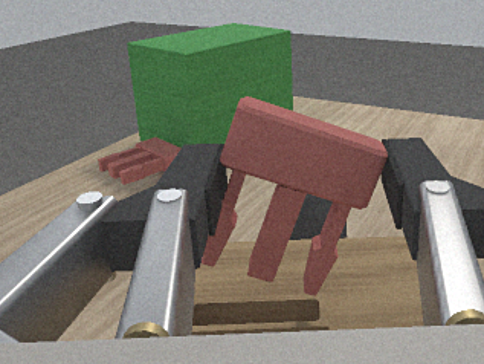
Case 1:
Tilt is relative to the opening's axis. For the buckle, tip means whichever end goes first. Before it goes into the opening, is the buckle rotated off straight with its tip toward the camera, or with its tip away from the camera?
It's rotated with its tip toward the camera.
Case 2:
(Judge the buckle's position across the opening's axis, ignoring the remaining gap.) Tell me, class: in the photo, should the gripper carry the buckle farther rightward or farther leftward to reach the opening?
It should carry it farther leftward.
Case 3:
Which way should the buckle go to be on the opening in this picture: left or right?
left
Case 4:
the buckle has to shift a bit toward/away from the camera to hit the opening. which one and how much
away, 1.2 mm
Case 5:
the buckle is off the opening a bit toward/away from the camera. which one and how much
toward, 1.2 mm
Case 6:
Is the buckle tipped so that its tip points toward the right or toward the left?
Its tip points toward the left.
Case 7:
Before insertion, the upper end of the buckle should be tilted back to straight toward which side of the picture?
Left
